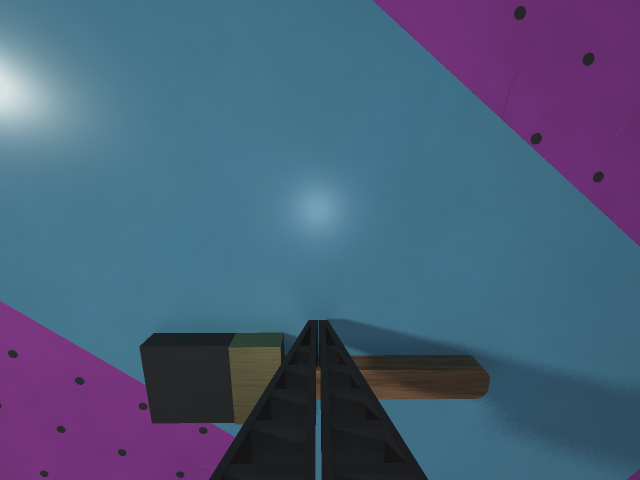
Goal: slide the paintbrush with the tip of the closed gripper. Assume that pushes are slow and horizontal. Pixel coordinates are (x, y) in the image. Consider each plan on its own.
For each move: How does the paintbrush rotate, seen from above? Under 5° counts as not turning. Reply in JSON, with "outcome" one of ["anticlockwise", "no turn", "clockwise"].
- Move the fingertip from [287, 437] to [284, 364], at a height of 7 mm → {"outcome": "no turn"}
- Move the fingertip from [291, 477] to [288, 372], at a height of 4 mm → {"outcome": "no turn"}
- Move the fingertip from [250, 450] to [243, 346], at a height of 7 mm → {"outcome": "clockwise"}
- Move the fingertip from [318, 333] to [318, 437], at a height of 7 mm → {"outcome": "clockwise"}
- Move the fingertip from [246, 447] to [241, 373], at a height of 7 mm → {"outcome": "clockwise"}
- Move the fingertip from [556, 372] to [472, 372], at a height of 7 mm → {"outcome": "no turn"}
